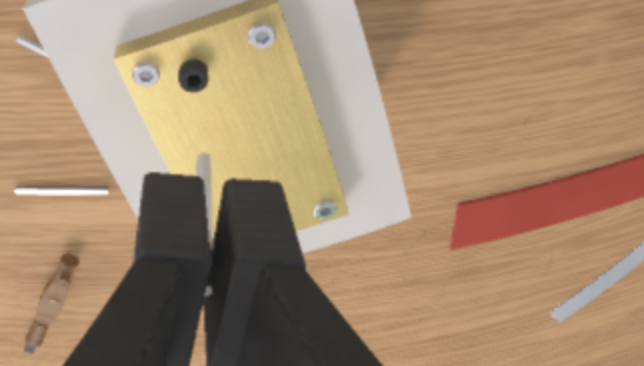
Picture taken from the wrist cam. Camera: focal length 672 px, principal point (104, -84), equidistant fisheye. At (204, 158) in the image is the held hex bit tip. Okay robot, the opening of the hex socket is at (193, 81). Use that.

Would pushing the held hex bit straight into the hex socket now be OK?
Not yet. Swing the held hex bit's tail end 4° farther from the camera, pivoting on its tip. Twist it 7° counterclockwise, as seen from its tail end. Shift the held hex bit 1.8 mm left and 5.6 mm closer to the camera. Then guide it straight in.
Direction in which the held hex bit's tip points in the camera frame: [0.13, -0.26, 0.96]
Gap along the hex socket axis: 19.2 mm
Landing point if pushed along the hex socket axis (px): (202, 102)
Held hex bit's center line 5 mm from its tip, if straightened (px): (204, 174)
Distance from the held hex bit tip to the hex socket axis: 5.9 mm
